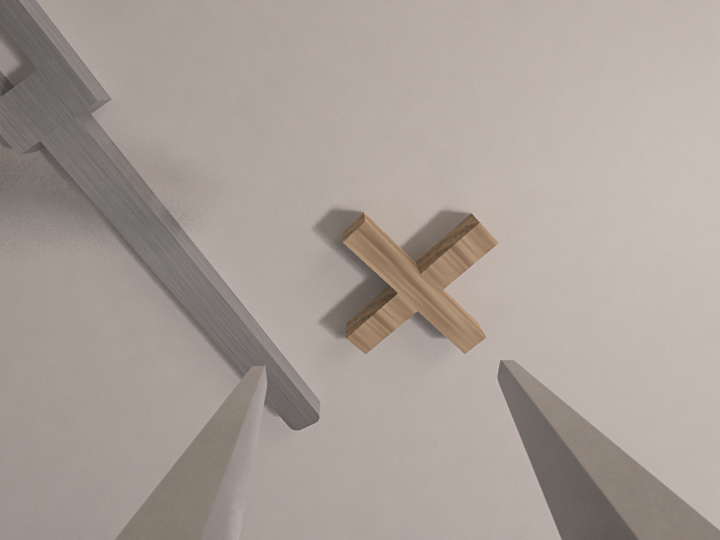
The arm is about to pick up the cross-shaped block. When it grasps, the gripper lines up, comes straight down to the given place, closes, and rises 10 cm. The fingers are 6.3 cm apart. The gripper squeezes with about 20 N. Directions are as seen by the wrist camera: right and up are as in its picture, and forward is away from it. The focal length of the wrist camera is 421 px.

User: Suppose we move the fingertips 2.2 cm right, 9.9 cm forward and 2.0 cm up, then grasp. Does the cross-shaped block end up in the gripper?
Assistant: Yes.

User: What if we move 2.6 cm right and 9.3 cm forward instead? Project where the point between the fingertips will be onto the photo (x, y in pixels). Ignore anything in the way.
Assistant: (425, 325)

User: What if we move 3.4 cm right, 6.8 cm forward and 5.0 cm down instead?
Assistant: (453, 449)
